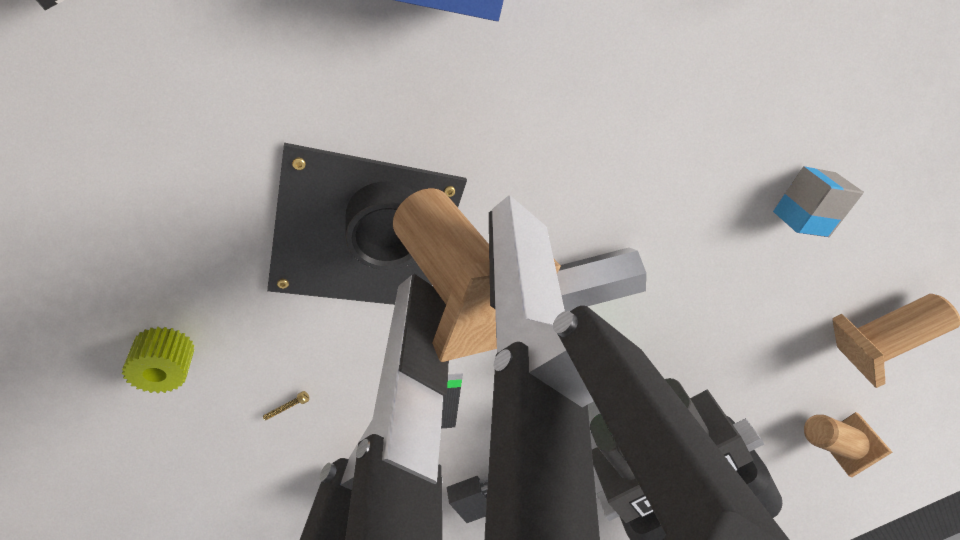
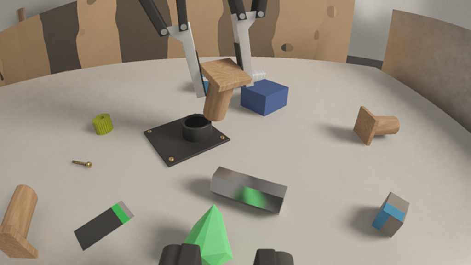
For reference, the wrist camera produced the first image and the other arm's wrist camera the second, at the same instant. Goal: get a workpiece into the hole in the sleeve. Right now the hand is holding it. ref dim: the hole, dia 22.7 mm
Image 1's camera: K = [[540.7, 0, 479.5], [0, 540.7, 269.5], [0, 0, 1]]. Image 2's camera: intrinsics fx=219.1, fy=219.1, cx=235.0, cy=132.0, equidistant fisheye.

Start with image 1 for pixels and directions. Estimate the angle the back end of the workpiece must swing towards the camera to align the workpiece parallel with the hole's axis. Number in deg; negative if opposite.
+8
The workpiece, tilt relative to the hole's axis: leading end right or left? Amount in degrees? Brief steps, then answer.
Leading end at (419, 212)
30 mm back along its center line: (463, 267)
If it were straight, that would be at (430, 267)
The difference has a component of 33.3 px right
At about 3.31 px/mm, that's 33.3 / 3.31 = 10.1 mm
Its back end leans asin(10.1 / 30) = 20° that way, so its leading end points left
=> 20 degrees left
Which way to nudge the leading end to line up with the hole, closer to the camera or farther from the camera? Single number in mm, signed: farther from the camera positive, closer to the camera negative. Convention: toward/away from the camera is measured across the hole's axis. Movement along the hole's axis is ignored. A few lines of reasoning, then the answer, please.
Image 1: leading end at (419, 212), hole at (388, 238)
Image 2: leading end at (213, 114), hole at (196, 120)
Let g be the gap along the axis, d the offset away from image 1's camera, and s the offset to the right in image 1
s ≈ 12.1 mm
In image 1 it looks -7.7 mm out along the axis: 0.58 g + 0.81 d - 0.04 s = -7.7
In image 2 it looks 4.5 mm out along the axis: 0.87 g - 0.37 d - 0.33 s = 4.5
Solving: g = 4.6 mm, d = -12.2 mm
=> +12.2
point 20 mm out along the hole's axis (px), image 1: (391, 273)
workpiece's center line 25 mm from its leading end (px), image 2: (218, 94)
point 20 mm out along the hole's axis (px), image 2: (194, 101)
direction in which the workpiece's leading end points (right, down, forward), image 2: [-0.24, 0.62, 0.74]
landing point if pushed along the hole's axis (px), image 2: (214, 118)
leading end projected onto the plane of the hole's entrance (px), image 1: (418, 205)
